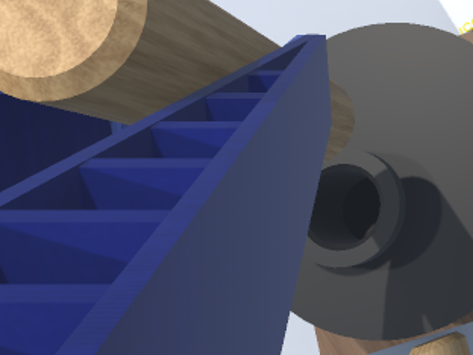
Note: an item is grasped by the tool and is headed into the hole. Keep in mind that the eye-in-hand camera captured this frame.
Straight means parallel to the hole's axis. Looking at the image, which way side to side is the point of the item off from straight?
Left
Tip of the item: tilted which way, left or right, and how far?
2.1° to the left
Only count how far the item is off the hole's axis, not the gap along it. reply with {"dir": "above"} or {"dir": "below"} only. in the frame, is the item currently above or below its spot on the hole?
{"dir": "above"}
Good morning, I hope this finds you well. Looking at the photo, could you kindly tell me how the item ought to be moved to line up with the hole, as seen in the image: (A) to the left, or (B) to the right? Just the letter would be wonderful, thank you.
A
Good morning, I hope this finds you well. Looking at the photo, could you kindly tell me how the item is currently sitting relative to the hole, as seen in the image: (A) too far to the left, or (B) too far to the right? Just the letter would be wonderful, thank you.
B
